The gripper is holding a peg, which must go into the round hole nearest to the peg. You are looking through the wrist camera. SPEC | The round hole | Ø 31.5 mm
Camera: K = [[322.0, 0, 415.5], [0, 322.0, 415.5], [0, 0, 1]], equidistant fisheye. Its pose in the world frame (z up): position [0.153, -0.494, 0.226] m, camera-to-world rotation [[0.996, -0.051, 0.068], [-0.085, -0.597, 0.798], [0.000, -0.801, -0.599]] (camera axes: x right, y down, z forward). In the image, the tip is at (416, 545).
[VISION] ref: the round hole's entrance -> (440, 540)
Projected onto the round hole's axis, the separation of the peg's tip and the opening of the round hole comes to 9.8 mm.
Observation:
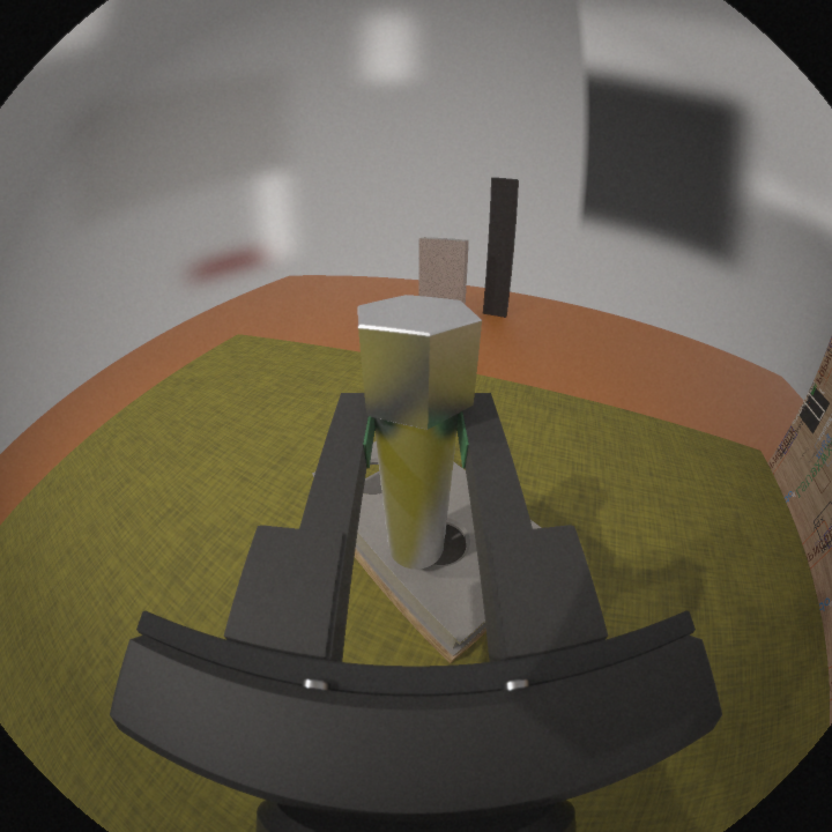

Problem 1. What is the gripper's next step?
Move the peg 14 mm to the right and 10 mm further from the camera. Then slide it straight in.
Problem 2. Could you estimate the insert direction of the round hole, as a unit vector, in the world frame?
[0.00, 0.00, -1.00]
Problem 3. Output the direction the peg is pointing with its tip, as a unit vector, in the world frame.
[0.00, -0.02, -1.00]
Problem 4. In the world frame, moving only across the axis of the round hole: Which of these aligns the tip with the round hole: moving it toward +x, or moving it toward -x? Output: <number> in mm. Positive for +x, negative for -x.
15
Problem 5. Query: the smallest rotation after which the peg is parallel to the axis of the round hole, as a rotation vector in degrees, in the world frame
[1, 0, 0]
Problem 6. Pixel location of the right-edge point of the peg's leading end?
(443, 546)
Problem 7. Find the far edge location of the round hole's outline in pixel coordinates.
(441, 519)
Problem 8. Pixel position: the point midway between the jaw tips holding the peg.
(415, 403)
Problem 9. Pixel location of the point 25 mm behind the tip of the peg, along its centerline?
(416, 519)
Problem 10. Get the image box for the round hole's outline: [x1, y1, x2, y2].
[414, 519, 466, 563]
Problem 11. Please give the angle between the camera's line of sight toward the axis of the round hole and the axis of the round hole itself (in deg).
31
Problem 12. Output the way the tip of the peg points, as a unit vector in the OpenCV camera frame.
[0.00, 0.81, 0.59]
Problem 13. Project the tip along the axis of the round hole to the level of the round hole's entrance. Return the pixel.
(416, 553)
